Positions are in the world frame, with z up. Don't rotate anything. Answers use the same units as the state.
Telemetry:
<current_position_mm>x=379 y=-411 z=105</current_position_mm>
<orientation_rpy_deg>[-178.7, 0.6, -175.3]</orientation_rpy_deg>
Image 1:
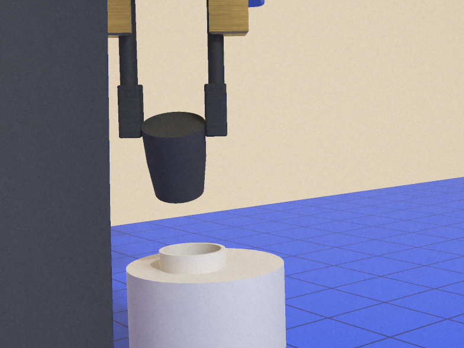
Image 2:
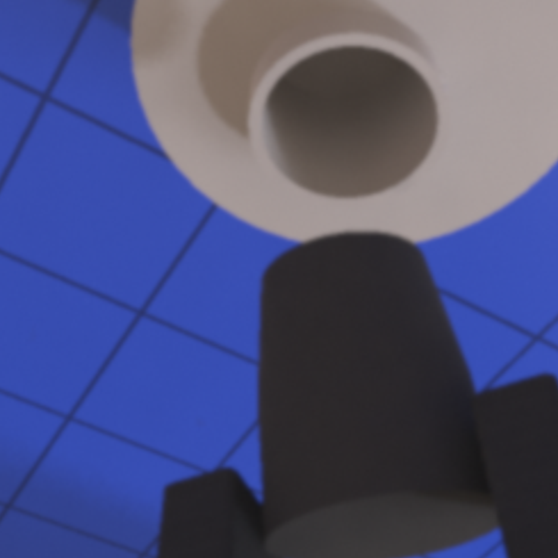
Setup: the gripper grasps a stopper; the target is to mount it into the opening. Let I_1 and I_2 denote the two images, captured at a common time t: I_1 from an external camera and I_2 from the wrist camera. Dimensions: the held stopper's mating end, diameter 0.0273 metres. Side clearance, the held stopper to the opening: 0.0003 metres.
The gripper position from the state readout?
x=379 y=-411 z=105
